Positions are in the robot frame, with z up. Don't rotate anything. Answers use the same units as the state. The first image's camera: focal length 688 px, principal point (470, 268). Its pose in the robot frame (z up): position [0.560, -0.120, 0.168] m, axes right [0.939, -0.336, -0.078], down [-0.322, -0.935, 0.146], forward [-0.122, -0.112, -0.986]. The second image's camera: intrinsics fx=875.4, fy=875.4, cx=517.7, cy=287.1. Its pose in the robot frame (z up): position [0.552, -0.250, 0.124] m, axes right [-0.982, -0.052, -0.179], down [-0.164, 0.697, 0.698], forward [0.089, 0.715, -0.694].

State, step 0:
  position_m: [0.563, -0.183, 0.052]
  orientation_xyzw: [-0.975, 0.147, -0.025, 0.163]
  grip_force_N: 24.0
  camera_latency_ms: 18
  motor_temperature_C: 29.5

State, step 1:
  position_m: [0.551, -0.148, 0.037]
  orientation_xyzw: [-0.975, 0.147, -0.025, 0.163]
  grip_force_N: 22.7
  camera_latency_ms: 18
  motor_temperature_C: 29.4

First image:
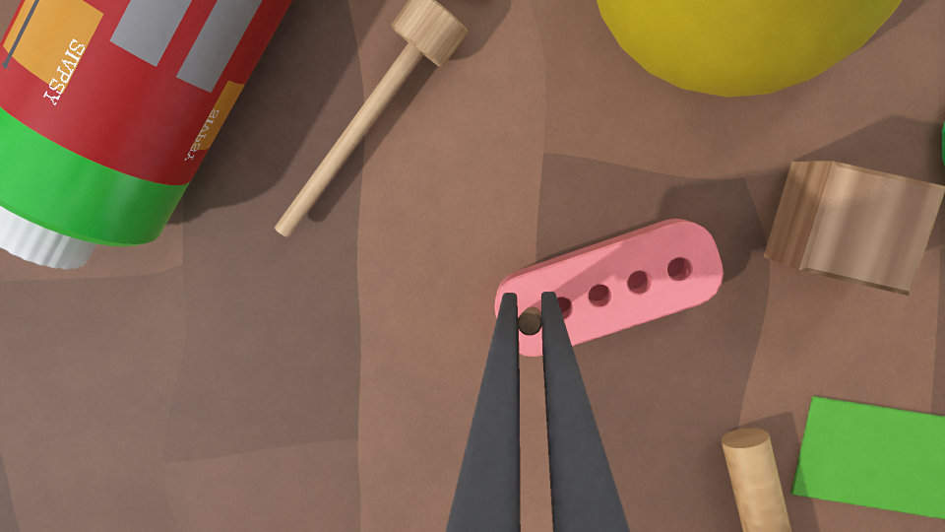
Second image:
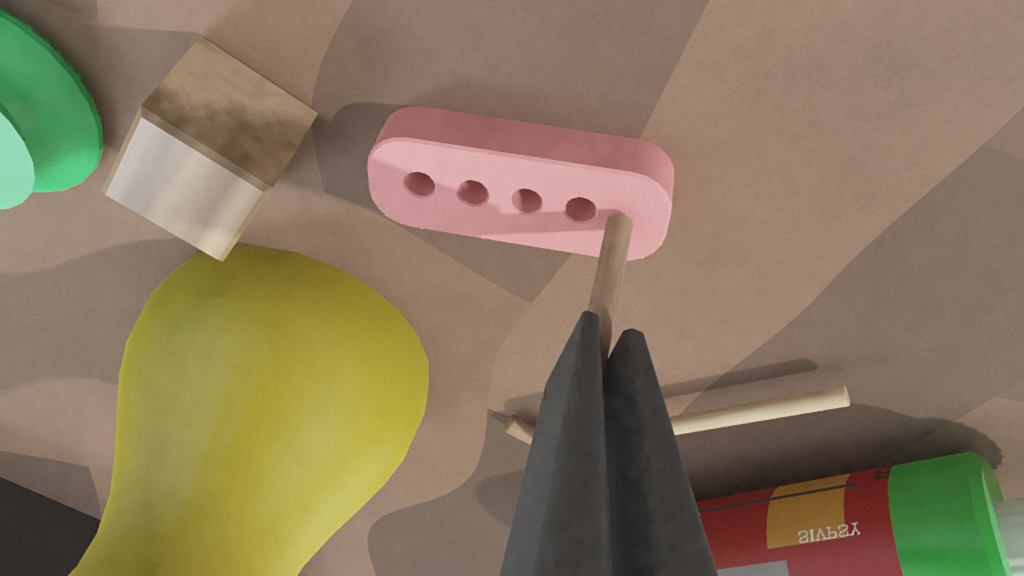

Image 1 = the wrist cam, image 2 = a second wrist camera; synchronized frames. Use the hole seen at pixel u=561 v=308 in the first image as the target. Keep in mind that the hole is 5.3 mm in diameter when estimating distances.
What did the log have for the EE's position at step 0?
[0.563, -0.183, 0.052]
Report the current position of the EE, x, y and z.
[0.551, -0.148, 0.037]
